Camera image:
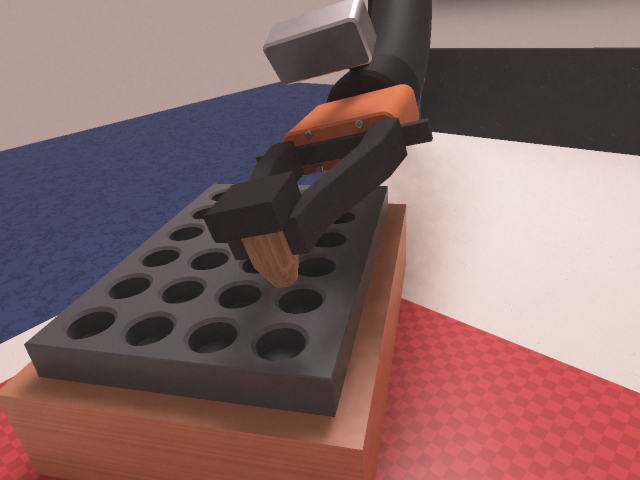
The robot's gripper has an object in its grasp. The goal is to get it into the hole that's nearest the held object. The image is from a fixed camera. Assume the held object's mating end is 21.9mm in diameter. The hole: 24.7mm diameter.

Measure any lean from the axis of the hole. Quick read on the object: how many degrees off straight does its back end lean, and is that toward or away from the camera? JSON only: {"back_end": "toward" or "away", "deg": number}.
{"back_end": "away", "deg": 2.2}
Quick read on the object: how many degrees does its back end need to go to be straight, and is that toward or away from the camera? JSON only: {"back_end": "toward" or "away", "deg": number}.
{"back_end": "toward", "deg": 2.2}
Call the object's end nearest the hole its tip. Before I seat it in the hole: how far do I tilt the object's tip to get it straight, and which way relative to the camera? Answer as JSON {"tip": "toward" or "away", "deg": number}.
{"tip": "away", "deg": 2.2}
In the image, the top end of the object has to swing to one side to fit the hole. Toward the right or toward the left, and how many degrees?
Toward the right, 13.3°
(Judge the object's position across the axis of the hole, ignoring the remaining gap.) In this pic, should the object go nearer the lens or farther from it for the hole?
Nearer
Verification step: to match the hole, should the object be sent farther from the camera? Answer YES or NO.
NO
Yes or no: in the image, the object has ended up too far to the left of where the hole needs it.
No
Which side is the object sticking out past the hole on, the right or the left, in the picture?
right
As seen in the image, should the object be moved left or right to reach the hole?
Left
